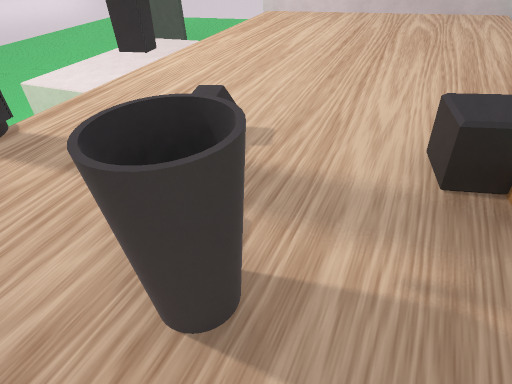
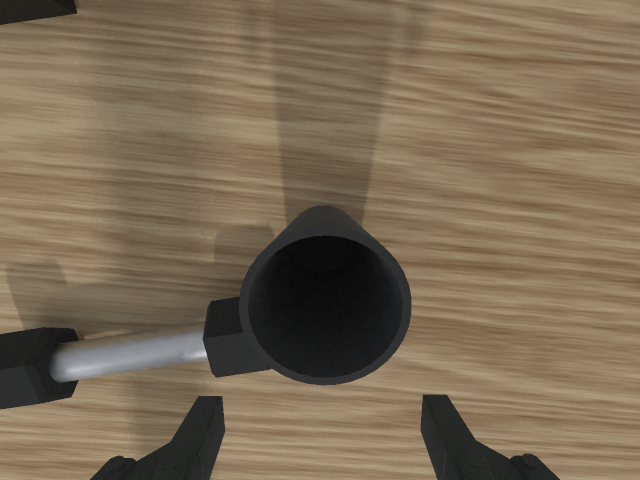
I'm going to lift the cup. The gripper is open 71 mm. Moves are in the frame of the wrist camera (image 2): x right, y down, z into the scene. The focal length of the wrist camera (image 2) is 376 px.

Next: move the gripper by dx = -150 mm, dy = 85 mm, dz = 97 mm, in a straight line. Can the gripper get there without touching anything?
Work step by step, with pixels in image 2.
Path of the gripper's tip: [322, 413] to [78, 478]
Height above the table: 118 mm to 46 mm
Nothing is in the way.
Answer: Yes.
